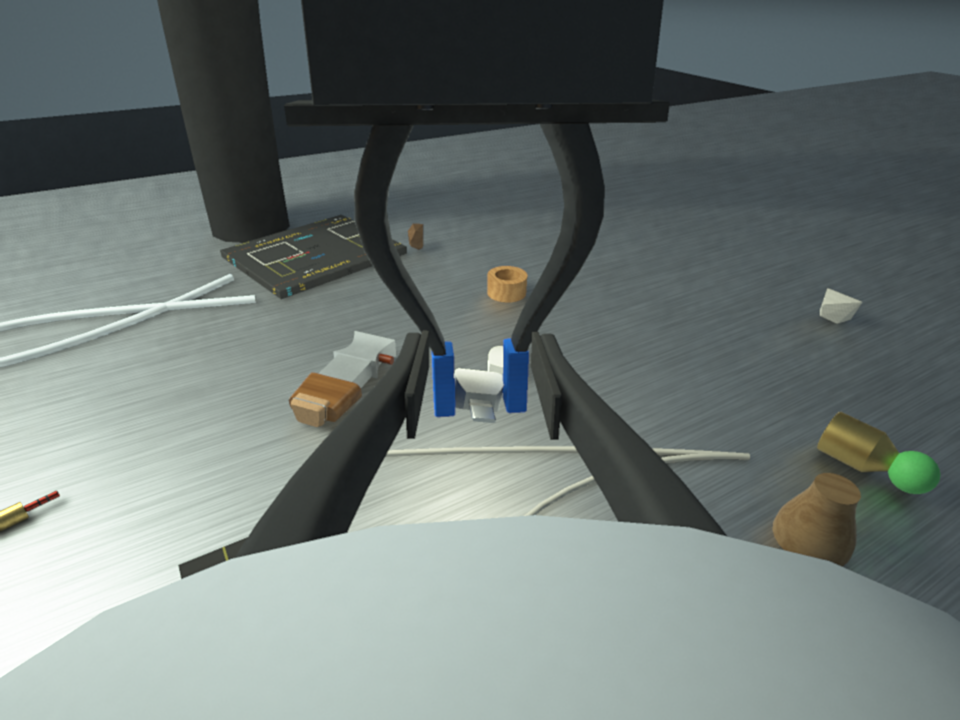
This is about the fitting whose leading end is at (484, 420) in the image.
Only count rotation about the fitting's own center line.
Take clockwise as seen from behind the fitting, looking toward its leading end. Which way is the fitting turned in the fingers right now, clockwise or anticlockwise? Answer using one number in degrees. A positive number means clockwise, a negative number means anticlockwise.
-10

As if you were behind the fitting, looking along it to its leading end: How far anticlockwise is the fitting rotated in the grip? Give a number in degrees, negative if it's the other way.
10

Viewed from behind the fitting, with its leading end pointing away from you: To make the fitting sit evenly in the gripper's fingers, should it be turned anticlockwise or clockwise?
Clockwise
